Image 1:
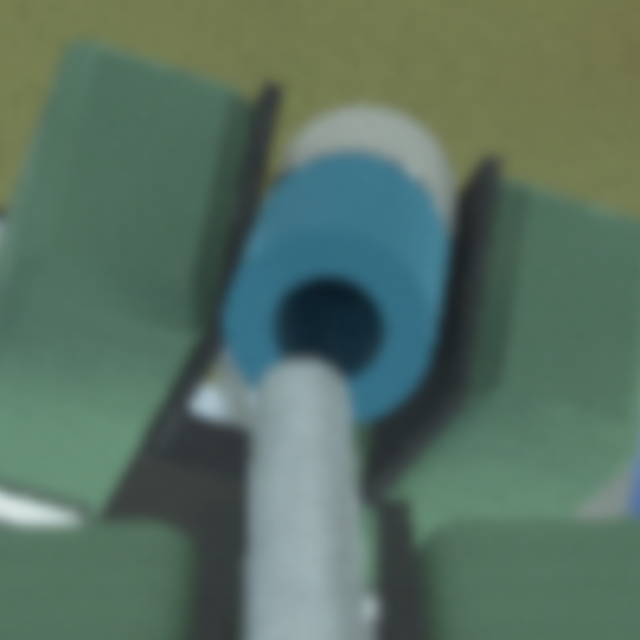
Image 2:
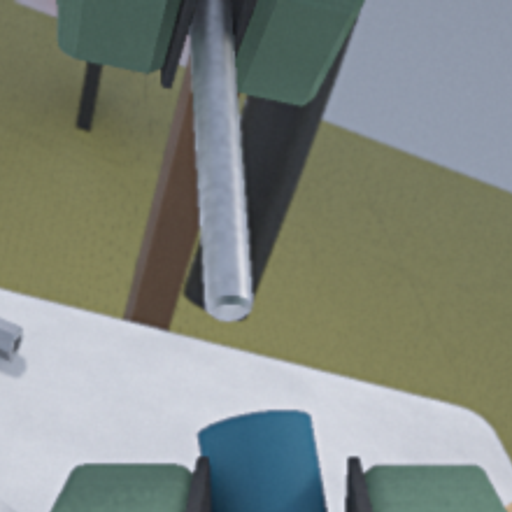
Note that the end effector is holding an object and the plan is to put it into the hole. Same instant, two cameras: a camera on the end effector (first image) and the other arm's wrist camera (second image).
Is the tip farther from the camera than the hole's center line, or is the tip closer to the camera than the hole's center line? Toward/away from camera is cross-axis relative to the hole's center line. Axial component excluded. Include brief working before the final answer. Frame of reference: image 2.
Image 2: tip at x=229, y=312, hole at x=254, y=427
Image 1: tip at x=301, y=401, hole at x=328, y=329
Let g be the gap along the axis, d the offset away from image 2's camera, and s the offset to the right in image 2
s ≈ -0.5 mm
In image 2 it looks 12.1 mm out along the axis: 0.97 g - 0.24 d = 12.1
In image 1 it looks 3.9 mm out along the axis: 0.39 g - 0.91 d + 0.11 s = 3.9
Solving: g = 12.8 mm, d = 1.1 mm
So: Farther

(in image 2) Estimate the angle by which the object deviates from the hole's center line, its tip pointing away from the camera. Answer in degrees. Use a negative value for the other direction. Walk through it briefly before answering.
Tip at x=229, y=312
30 mm back along its center line: x=212, y=61
If it were straight, that would be at x=184, y=46
The difference has a component of 17.2 px farther from the camera
At about 6.62 px/mm, that's 17.2 / 6.62 = 2.6 mm
Its tail end leans asin(2.6 / 30) = 5° that way, so its tip points closer to the camera
So: -5

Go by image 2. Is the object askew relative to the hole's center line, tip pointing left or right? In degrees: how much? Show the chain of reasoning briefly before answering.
Tip at x=229, y=312
30 mm back along its center line: x=212, y=61
If it were straight, that would be at x=184, y=46
The difference has a component of 26.0 px right
At about 9.12 px/mm, that's 26.0 / 9.12 = 2.9 mm
Its tail end leans asin(2.9 / 30) = 6° that way, so its tip points left
So: 6° left
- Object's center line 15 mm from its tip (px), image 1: x=303, y=523
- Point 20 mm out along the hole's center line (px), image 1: x=286, y=485
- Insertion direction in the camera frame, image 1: [0.13, -0.52, 0.84]
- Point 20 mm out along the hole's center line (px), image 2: x=222, y=241
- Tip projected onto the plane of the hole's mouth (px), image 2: x=249, y=430
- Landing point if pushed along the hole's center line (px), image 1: x=327, y=308

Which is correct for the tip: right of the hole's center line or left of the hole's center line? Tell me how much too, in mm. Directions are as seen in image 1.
0.4 mm left
